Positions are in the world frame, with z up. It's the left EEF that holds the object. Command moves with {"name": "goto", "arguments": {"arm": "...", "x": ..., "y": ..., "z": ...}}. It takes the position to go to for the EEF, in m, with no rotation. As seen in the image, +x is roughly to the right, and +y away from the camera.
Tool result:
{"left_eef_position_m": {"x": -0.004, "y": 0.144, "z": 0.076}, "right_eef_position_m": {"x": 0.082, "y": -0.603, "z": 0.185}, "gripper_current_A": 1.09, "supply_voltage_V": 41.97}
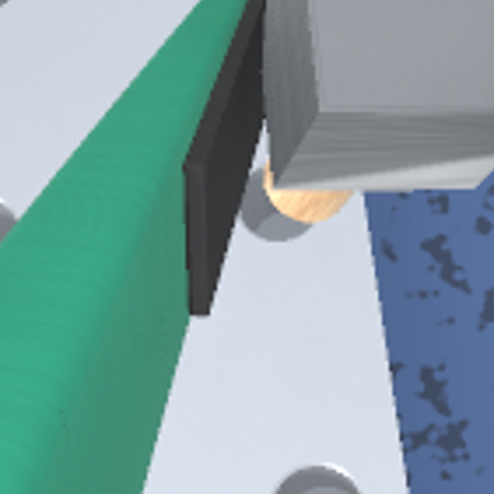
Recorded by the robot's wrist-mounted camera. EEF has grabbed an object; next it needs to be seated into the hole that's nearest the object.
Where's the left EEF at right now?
{"x": -0.004, "y": 0.144, "z": 0.076}
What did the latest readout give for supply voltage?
41.97 V
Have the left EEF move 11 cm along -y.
{"name": "goto", "arguments": {"arm": "left", "x": -0.004, "y": 0.034, "z": 0.076}}
